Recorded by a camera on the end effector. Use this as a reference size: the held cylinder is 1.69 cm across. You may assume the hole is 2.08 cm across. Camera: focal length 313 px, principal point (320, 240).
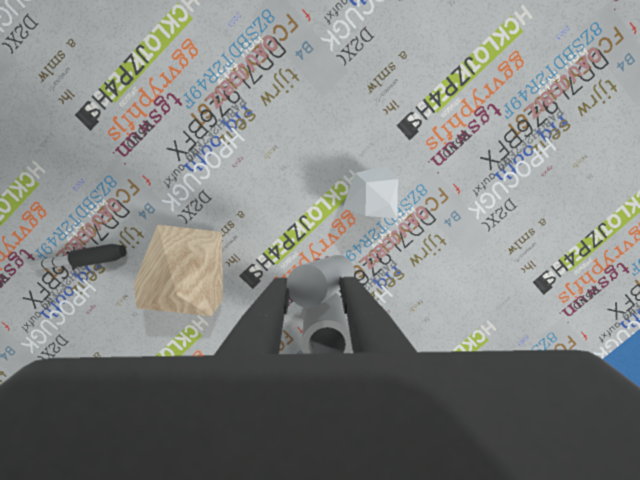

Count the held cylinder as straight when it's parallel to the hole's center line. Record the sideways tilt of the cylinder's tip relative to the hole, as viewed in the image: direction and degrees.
Right, 18°

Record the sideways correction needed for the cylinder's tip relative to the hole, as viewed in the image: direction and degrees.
Left, 18°

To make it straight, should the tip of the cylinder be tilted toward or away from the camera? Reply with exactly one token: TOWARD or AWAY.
TOWARD

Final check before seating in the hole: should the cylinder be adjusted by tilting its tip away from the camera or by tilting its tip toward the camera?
It should be adjusted by tilting its tip 10° toward the camera.

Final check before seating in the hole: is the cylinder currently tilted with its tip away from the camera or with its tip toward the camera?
It is tilted with its tip 10° away from the camera.

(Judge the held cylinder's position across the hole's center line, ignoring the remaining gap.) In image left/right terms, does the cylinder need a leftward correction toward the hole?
Yes

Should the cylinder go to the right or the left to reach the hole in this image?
The left

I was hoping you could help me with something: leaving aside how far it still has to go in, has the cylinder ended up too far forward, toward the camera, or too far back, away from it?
forward
